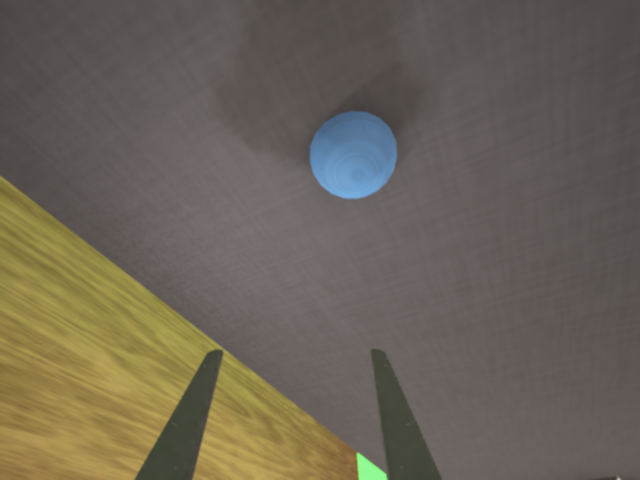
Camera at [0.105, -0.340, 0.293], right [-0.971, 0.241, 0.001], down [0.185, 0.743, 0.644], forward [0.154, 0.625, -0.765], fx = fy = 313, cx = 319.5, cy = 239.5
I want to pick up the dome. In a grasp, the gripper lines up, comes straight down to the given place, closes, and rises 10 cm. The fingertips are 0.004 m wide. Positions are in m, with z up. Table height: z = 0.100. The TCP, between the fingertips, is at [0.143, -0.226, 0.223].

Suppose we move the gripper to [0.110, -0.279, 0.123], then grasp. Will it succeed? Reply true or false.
false

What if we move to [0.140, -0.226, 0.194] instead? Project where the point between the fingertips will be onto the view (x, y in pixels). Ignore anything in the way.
[305, 295]

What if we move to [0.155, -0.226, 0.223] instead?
[269, 355]

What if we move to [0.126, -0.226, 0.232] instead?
[338, 365]

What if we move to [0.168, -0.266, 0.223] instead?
[196, 301]

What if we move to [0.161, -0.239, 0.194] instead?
[255, 284]

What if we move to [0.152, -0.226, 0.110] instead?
[293, 204]

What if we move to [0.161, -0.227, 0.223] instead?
[256, 355]

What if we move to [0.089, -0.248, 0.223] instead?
[430, 297]
